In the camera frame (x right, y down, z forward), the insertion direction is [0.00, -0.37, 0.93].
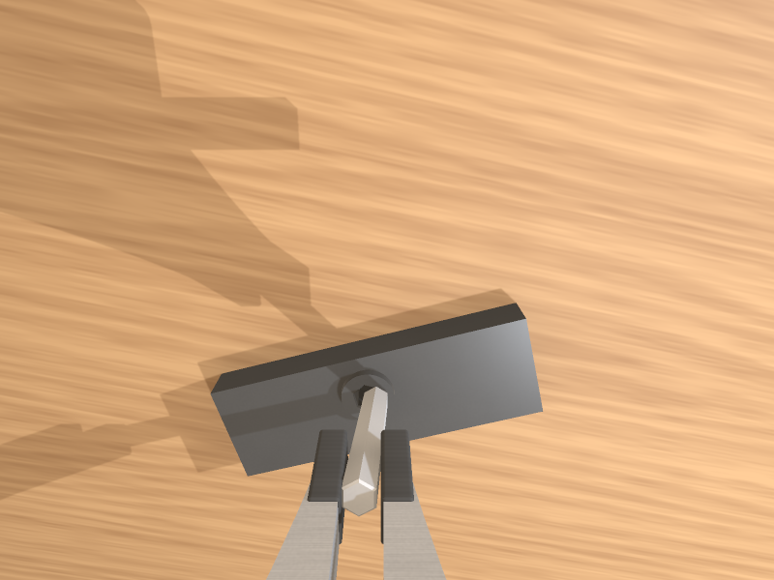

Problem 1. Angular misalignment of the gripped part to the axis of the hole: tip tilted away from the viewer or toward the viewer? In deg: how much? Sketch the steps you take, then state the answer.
If it were straight, the gripped part would be seen about 33° from end-on
It's seen about 20° from end-on
Its tail end leans 33 - 20 = 13° toward the viewer, so its tip points away from the viewer
Final answer: 13° away
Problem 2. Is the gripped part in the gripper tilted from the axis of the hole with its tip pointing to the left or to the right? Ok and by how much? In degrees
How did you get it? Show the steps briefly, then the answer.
Tip at [376, 398]
50 mm back along its center line: [365, 462]
If it were straight, that would be at [374, 498]
The difference has a component of 10.4 px to the left
At about 3.64 px/mm, that's 10.4 / 3.64 = 2.9 mm
Its tail end leans asin(2.9 / 50) = 3° that way, so its tip points to the right
Final answer: 3° right
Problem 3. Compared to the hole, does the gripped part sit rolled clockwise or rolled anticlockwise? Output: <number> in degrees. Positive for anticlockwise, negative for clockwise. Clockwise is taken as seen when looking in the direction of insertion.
-15
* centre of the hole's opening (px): [367, 397]
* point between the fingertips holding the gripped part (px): [364, 450]
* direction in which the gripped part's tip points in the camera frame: [0.05, -0.15, 0.99]
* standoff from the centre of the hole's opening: 1.1 mm
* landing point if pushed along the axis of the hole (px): [376, 397]
